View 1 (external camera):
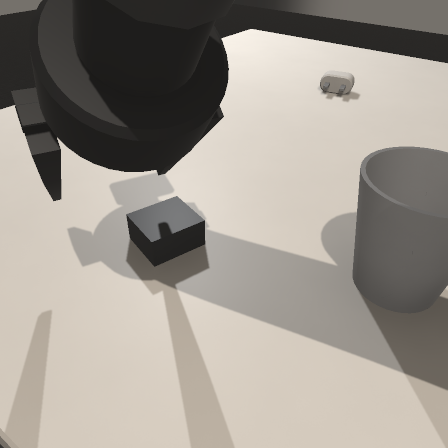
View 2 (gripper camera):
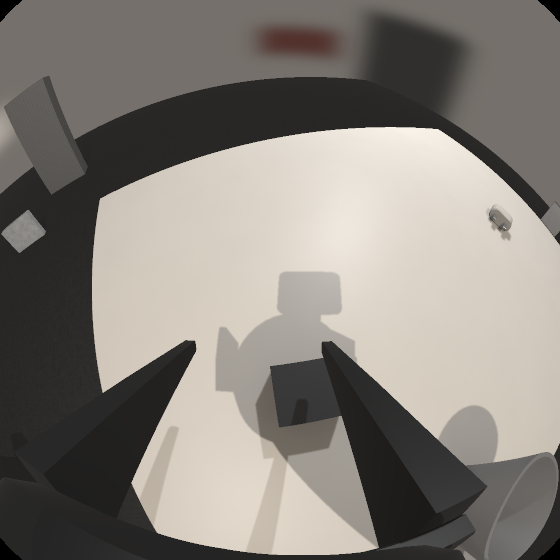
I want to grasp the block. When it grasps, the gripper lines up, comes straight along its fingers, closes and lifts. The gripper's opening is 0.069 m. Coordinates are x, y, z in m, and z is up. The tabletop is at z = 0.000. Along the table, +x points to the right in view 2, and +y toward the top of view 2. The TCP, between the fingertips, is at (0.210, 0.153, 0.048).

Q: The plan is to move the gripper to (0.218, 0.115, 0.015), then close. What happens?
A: A finger hits the block on the way in.
